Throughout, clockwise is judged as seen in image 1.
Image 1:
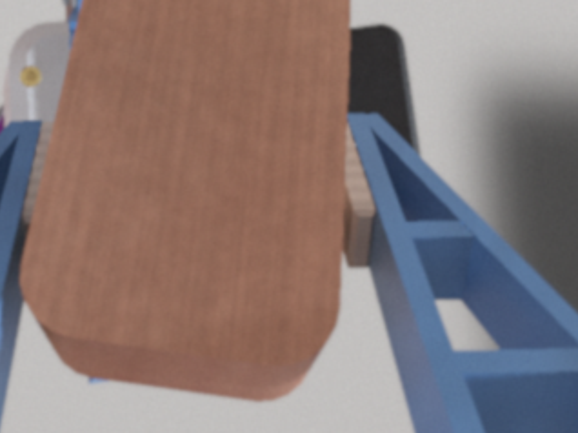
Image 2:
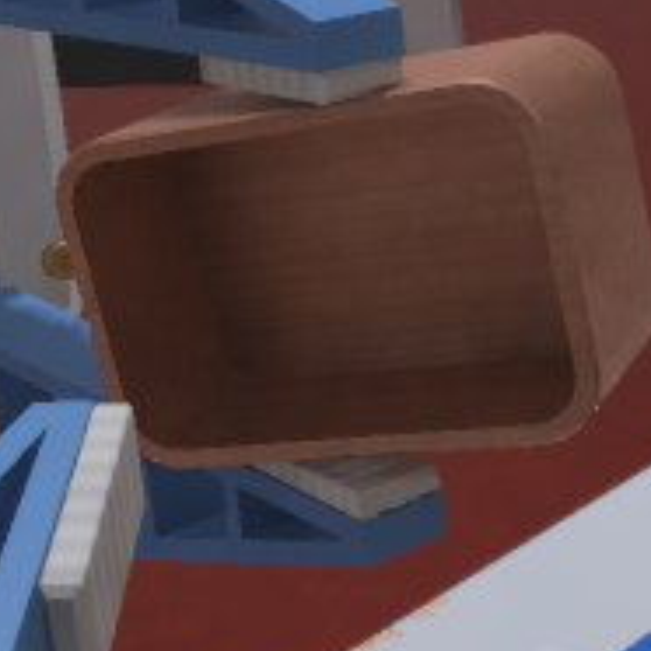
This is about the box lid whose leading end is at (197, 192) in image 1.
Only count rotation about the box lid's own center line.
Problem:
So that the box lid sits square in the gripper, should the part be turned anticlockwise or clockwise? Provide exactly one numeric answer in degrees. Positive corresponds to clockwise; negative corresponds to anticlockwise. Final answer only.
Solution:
-9
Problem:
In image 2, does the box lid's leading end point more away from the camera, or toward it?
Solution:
Toward
